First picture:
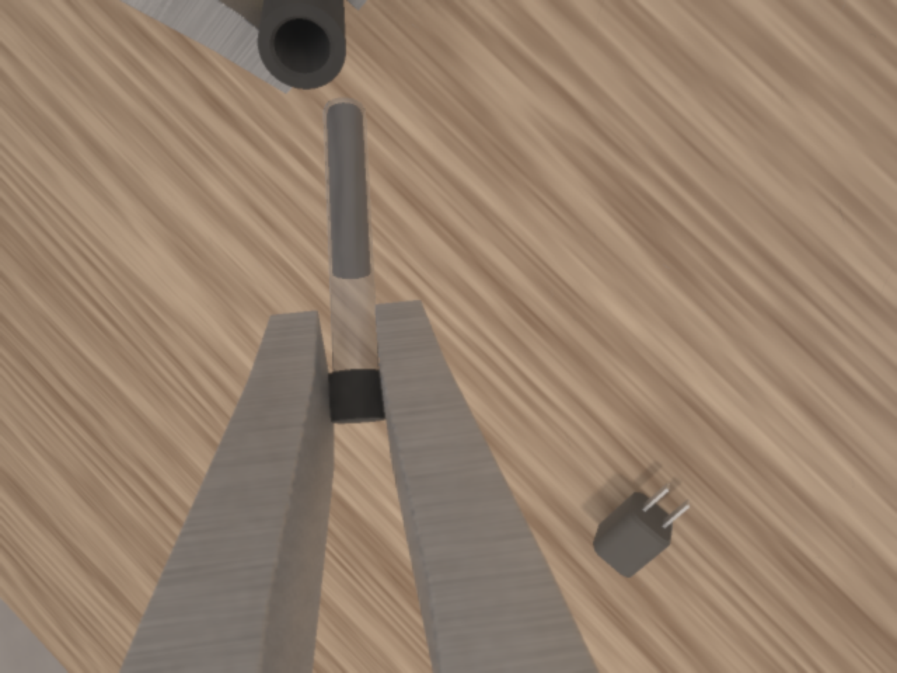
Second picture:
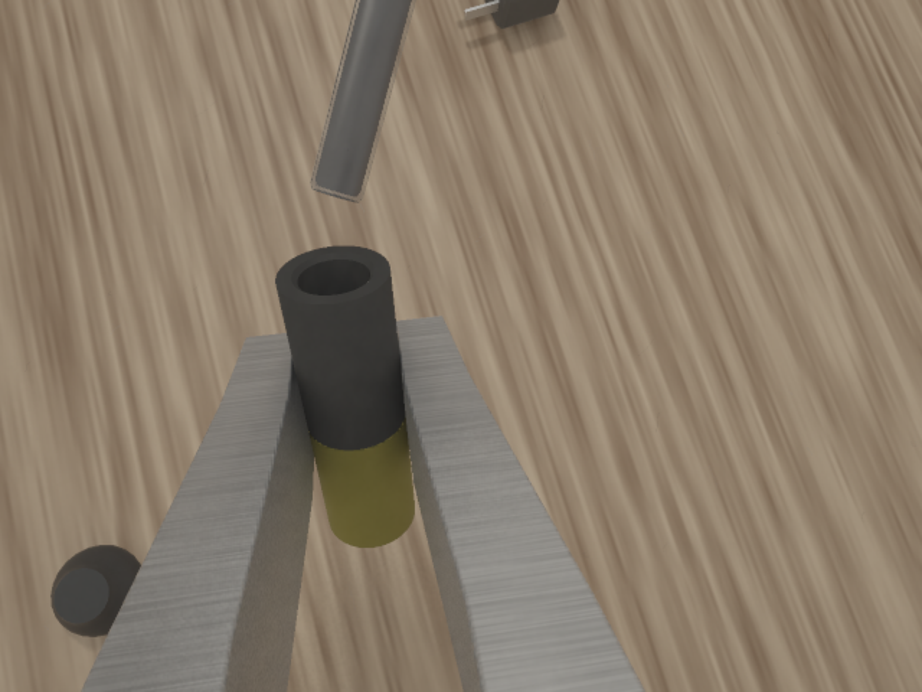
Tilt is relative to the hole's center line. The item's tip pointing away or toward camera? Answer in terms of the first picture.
toward
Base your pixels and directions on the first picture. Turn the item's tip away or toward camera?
away
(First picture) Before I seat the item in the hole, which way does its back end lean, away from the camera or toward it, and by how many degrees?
Away from the camera, by 30 degrees.
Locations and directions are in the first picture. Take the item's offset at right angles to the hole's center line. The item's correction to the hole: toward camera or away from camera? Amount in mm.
Toward camera, 8 mm.
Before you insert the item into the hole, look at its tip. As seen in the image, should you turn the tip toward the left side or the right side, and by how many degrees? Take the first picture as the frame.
The right side, 2 degrees
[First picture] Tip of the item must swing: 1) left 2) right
2
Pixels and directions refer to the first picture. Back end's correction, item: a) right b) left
b
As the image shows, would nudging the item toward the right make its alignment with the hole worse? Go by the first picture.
Yes
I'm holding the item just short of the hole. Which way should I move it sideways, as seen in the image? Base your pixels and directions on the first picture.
Left.
